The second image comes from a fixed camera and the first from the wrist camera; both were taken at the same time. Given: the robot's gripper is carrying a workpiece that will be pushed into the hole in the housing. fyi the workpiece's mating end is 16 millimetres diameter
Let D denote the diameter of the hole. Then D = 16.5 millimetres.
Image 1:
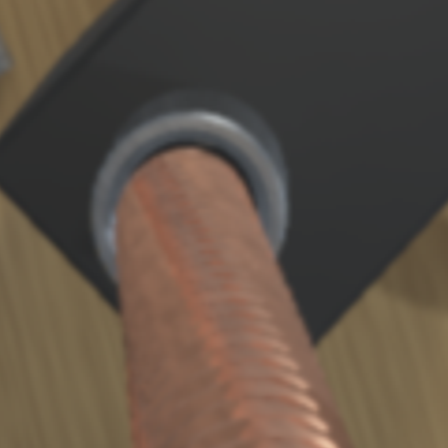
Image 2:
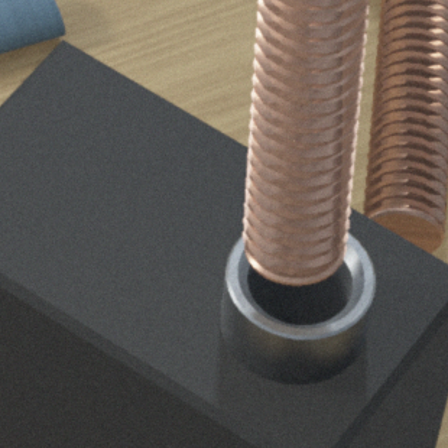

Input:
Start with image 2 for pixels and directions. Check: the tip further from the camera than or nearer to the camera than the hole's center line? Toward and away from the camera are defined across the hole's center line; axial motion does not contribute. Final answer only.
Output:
Nearer
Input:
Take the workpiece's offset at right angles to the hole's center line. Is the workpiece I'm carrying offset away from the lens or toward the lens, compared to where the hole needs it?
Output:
It's offset toward the lens.
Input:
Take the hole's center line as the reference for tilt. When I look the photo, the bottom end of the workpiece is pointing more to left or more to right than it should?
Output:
right
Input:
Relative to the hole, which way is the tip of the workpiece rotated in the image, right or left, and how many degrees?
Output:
Right, 3 degrees
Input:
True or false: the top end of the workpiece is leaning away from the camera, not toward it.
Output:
True
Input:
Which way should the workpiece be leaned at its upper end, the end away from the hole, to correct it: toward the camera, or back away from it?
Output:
Toward the camera
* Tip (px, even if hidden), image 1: (182, 218)
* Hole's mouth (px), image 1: (188, 214)
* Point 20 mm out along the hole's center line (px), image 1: (174, 275)
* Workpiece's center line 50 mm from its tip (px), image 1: (230, 416)
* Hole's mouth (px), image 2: (301, 275)
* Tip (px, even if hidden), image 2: (294, 250)
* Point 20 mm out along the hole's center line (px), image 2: (313, 200)
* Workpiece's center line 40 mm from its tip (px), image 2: (308, 60)
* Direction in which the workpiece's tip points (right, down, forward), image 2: [0.01, 0.72, 0.70]
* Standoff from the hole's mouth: 7 mm
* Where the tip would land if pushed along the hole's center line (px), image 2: (289, 276)
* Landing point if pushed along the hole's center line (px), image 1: (187, 199)
